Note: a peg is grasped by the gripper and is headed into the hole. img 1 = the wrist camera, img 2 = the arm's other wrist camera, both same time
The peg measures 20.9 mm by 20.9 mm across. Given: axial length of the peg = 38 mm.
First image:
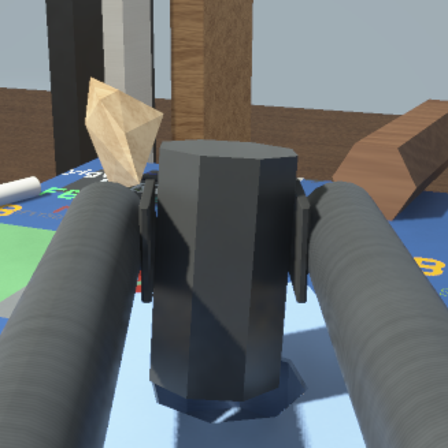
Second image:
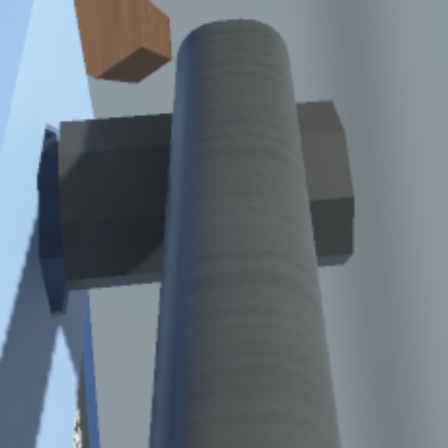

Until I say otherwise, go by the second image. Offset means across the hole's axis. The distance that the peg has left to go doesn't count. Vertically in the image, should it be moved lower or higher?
Lower

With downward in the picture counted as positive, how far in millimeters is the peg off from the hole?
-1.7 mm

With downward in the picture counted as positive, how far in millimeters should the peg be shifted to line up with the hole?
+1.7 mm

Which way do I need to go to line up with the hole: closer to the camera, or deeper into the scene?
Deeper into the scene.

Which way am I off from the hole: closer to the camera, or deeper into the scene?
Closer to the camera.

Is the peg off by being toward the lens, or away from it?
Toward the lens, 1.6 mm.

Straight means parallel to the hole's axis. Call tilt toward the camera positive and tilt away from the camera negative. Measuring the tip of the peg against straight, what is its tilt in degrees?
+7°

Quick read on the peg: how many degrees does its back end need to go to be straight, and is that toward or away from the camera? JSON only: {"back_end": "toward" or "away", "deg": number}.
{"back_end": "toward", "deg": 7}
